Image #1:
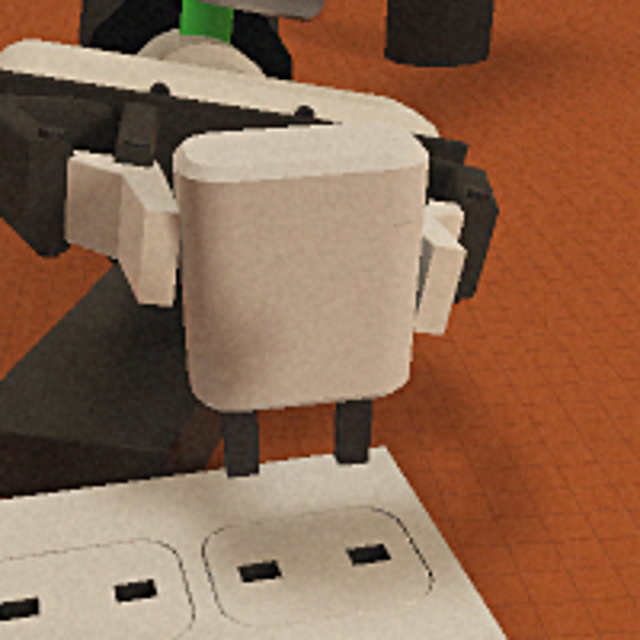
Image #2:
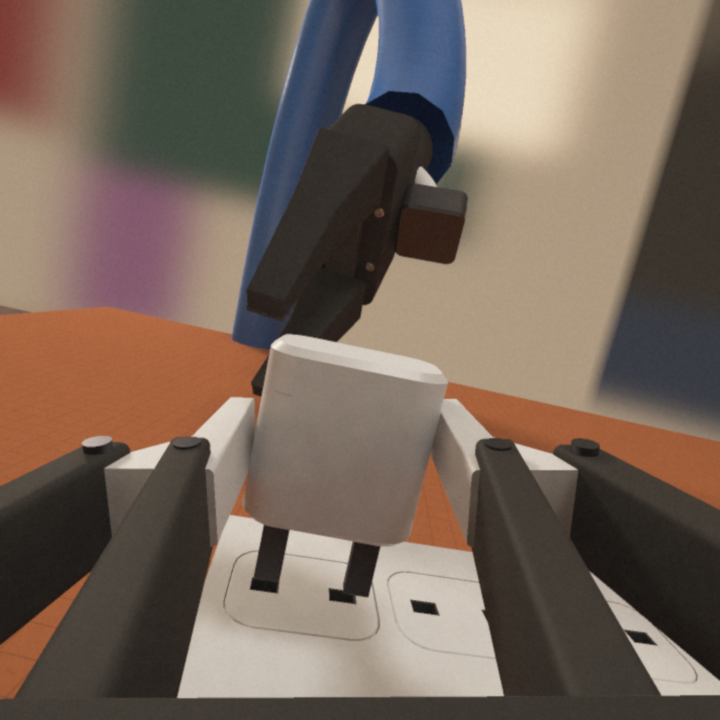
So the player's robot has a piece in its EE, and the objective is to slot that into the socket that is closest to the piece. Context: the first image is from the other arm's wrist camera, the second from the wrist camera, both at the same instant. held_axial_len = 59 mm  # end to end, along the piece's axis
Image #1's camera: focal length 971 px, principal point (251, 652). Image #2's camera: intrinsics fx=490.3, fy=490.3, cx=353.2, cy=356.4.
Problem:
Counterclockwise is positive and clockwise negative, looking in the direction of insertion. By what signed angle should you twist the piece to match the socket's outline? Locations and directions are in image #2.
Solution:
+3°
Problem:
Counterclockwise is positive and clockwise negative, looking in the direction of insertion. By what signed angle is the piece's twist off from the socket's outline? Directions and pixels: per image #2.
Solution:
-3°
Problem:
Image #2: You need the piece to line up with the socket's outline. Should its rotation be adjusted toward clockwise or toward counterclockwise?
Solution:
It should be adjusted toward counterclockwise.
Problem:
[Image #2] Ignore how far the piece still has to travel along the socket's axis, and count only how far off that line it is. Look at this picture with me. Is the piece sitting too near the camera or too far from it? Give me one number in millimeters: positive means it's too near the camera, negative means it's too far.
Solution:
+15.0 mm
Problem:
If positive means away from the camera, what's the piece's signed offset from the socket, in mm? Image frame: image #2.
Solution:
-15.0 mm
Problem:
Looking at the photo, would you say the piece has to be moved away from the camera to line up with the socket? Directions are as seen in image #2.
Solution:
Yes
